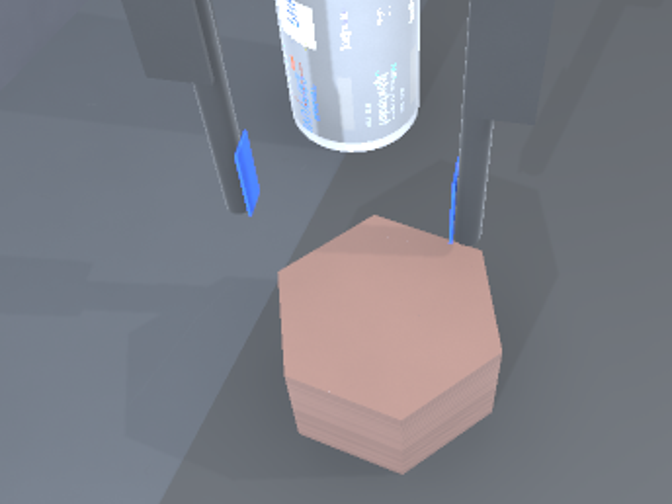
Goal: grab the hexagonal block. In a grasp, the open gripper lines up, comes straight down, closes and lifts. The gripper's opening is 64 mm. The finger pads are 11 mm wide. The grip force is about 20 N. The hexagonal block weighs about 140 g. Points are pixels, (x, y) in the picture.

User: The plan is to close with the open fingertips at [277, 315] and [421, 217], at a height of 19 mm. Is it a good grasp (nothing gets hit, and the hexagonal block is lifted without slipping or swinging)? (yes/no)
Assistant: no
